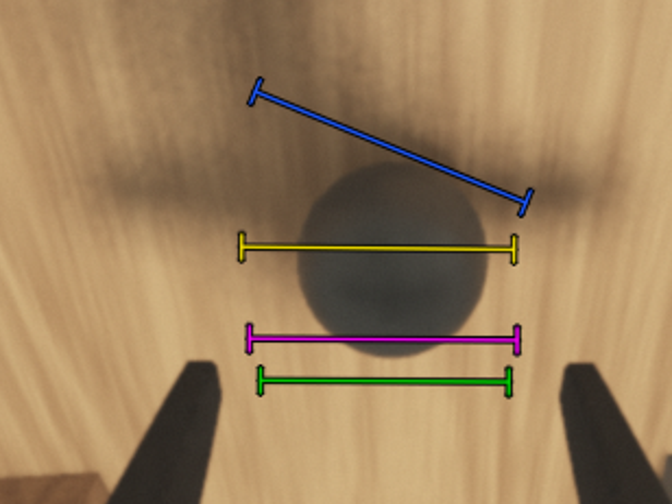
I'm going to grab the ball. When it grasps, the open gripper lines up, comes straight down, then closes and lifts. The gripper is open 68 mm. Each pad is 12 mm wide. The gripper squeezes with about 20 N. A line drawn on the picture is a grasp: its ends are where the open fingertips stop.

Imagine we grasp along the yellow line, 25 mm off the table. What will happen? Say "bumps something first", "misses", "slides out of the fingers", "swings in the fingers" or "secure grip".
secure grip
